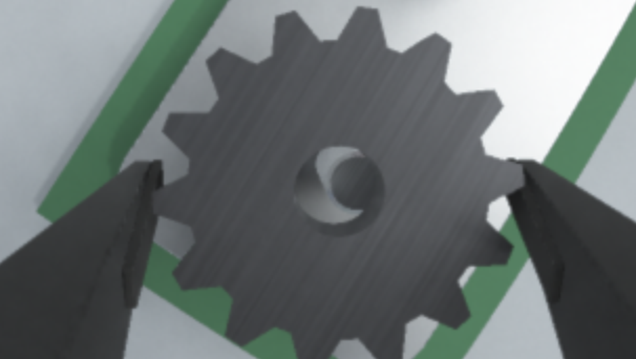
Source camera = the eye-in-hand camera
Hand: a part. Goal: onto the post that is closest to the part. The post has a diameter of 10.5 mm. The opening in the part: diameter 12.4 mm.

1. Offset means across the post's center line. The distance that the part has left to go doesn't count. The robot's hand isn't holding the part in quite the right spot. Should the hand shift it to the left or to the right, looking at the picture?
It should shift it to the right.
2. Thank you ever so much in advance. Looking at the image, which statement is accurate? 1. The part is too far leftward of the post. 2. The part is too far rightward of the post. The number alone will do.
1
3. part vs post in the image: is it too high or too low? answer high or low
high
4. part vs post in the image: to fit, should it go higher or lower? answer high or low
low
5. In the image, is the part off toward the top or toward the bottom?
Top
